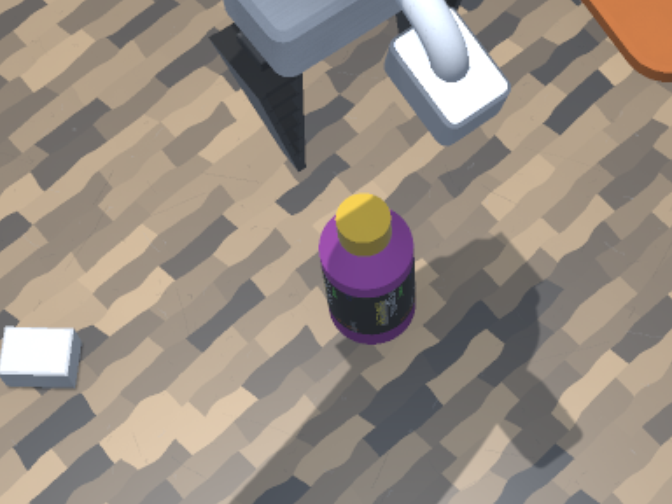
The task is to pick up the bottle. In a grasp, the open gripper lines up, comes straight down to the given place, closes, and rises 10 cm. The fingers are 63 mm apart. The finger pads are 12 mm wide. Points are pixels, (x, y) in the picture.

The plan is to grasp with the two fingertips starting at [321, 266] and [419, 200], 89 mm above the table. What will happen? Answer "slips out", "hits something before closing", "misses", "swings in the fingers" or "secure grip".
secure grip
